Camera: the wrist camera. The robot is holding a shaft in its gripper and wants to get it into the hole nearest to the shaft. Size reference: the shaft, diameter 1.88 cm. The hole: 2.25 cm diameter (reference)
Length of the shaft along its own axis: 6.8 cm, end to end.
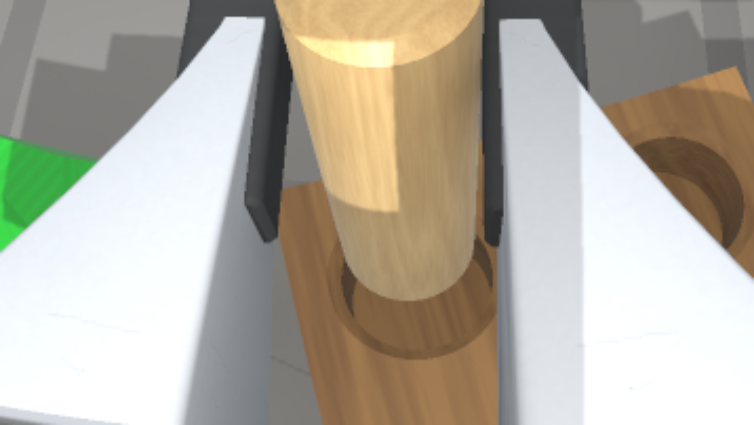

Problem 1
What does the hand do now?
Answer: Tilt the shaft's upper end 3 deg towards the camera, pivoting on its tip. Move the shaft 3.6 mm towards the camera. Then slide it straight in.
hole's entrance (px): [416, 274]
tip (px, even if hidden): [408, 243]
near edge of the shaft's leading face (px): [418, 292]
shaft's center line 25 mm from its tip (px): [400, 172]
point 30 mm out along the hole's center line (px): [403, 209]
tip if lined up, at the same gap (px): [414, 266]
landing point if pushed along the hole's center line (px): [410, 251]
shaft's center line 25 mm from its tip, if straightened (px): [397, 184]
